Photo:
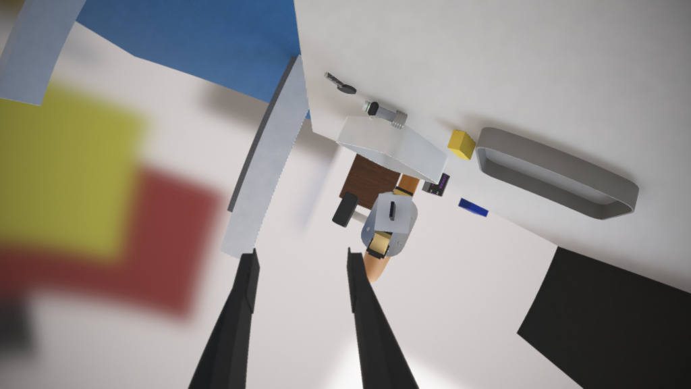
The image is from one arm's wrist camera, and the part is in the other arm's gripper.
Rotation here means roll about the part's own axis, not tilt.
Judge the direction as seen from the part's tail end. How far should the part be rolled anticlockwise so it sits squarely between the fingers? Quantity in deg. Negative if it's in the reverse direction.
18
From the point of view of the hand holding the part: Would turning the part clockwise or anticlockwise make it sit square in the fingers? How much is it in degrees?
18° anticlockwise
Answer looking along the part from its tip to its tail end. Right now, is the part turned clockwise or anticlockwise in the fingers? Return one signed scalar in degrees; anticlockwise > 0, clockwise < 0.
18
